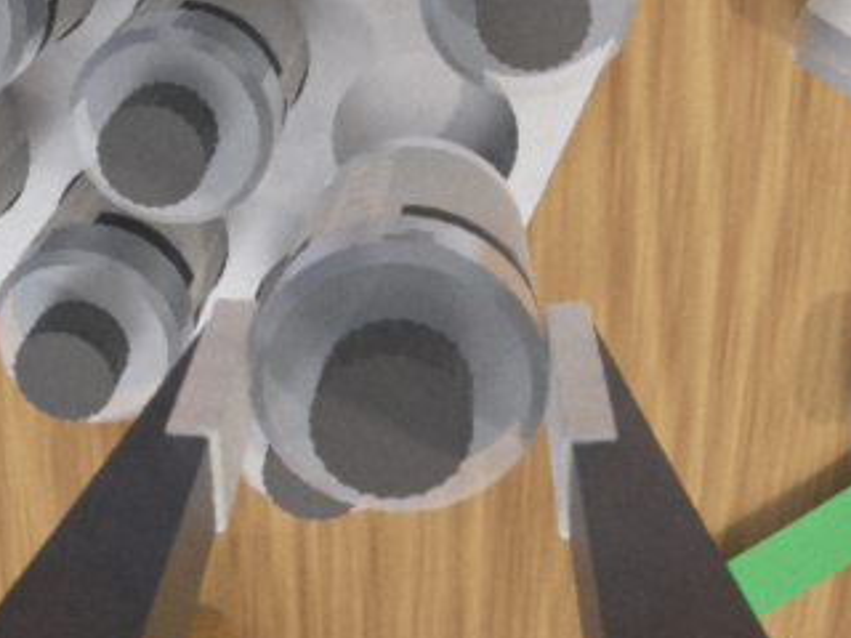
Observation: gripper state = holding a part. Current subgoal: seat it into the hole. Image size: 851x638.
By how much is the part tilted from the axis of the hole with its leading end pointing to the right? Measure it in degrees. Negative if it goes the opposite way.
1
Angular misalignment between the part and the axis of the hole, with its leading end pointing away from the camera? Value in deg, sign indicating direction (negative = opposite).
9
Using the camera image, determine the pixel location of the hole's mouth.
(425, 140)
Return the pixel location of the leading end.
(417, 236)
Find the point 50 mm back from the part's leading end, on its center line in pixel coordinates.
(403, 338)
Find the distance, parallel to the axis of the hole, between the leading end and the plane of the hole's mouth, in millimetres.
46.3 mm
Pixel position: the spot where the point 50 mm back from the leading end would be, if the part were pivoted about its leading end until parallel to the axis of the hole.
(407, 393)
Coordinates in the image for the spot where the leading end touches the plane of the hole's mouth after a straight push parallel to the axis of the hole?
(423, 140)
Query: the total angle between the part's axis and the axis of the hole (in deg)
9°
